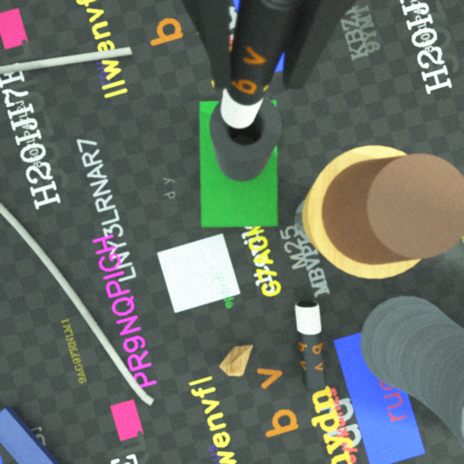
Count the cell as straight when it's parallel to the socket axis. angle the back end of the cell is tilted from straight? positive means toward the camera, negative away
-2°
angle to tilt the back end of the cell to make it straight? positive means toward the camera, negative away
+2°
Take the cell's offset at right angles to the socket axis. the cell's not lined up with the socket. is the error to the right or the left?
to the left
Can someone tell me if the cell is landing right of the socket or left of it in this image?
It's landing left of it.
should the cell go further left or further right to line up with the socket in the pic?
further right
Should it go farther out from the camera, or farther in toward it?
Farther in toward the camera, 5.1 mm.
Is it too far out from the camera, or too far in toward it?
Too far out from the camera, 5.1 mm.
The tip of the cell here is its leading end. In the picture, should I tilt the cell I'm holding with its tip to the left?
No
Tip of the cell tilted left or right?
Left
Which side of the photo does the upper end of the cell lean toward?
The right.
